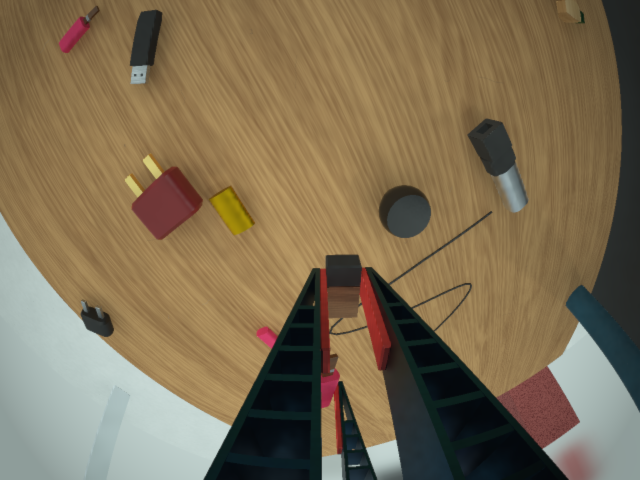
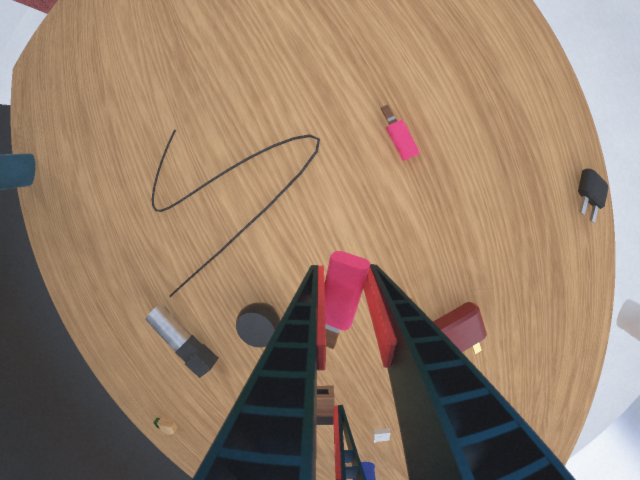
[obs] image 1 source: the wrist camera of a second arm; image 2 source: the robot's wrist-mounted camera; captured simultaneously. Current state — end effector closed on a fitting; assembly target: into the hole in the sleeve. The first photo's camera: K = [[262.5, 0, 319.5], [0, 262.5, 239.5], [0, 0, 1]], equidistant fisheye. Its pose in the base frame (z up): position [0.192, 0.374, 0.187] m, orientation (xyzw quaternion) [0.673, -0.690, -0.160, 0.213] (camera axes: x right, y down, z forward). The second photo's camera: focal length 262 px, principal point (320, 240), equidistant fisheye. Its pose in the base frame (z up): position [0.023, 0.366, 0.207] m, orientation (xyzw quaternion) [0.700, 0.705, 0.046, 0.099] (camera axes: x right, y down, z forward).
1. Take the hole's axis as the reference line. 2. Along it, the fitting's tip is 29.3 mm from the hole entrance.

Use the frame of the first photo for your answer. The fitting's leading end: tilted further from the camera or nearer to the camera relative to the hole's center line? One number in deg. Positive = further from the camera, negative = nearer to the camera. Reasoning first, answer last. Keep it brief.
Leading end at (332, 356)
20 mm back along its center line: (324, 381)
If it were straight, that would be at (331, 378)
The difference has a component of 3.6 px nearer to the camera
At about 1.54 px/mm, that's 3.6 / 1.54 = 2.3 mm
Its tail end leans asin(2.3 / 20) = 7° that way, so its leading end points further from the camera
So: 7
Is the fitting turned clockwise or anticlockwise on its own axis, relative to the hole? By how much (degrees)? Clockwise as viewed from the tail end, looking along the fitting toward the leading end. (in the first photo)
clockwise, 23 deg
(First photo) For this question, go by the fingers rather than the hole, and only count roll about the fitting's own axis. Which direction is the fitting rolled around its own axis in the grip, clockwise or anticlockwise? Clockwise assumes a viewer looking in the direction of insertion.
clockwise
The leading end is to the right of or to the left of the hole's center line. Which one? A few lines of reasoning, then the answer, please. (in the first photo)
Leading end at (332, 356), hole at (340, 311)
Gap along the axis ≈ 29.3 mm
Pushed straight in, it lands at (333, 310)
Its miss has a component of 7.1 px to the left
Scale that way ≈ 2.51 px/mm
Offset = 7.1 / 2.51 = 2.8 mm
So: left
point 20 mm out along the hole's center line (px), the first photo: (339, 343)
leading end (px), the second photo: (328, 345)
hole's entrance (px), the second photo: (321, 391)
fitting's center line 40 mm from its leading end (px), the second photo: (350, 260)
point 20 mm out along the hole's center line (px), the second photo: (321, 362)
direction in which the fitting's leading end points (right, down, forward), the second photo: [-0.17, 0.91, 0.37]
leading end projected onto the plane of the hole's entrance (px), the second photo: (327, 391)
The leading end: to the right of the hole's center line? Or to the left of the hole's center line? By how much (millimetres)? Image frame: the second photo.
right, 2.8 mm
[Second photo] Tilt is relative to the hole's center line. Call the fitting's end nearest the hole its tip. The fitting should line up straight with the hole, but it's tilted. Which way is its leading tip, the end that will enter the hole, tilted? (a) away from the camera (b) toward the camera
a
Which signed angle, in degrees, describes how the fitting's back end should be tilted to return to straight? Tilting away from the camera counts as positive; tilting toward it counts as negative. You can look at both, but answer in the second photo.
+6°
